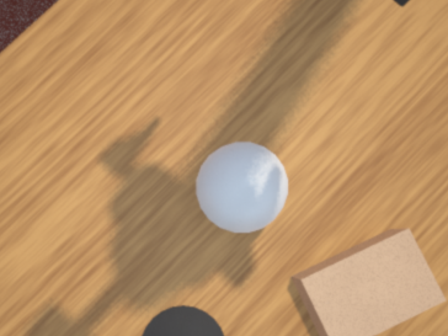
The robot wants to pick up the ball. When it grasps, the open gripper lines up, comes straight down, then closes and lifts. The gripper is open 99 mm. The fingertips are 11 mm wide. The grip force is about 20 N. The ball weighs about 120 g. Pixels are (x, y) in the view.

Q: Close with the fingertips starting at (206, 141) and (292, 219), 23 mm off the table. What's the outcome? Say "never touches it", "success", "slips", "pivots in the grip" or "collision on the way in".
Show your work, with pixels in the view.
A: Way in: clear.
The fingers overlap it by 49 mm from their tips.
Width at the pads: 70 mm
Once gripped, the pads press on it about 10° from head-on.
Weight: about 120 g
Center of mass: (241, 187), 13 mm horizontally from the middle of where it's gripped
The pads can hold that.
Answer: success
